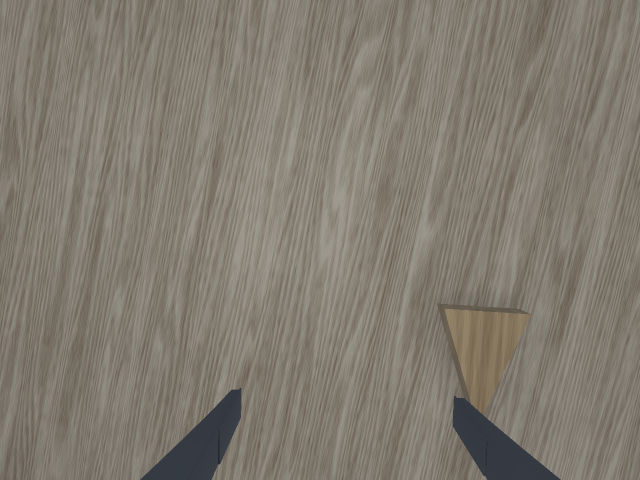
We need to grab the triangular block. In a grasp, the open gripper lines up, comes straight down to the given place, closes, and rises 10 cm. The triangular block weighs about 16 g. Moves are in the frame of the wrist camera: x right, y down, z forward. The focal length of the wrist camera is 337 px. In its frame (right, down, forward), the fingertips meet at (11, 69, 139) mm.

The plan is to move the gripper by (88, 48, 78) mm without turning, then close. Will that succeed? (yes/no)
yes

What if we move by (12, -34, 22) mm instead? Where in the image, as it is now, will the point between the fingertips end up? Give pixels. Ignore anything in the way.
(369, 313)

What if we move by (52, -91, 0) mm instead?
(473, 186)

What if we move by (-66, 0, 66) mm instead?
(229, 352)

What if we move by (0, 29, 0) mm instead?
(346, 476)

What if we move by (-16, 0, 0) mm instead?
(308, 406)
